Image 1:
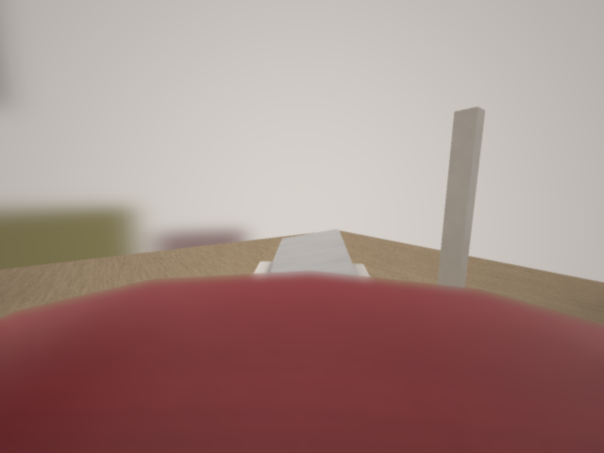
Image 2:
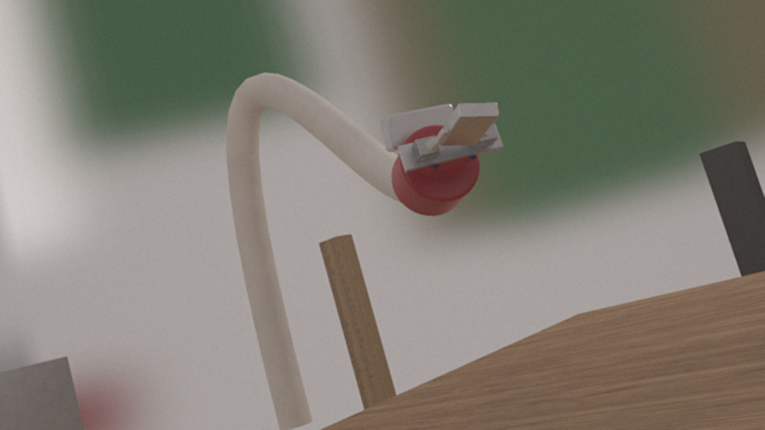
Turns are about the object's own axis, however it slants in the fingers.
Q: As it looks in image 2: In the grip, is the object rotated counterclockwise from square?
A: no
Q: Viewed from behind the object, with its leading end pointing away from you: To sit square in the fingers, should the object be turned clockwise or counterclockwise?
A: clockwise
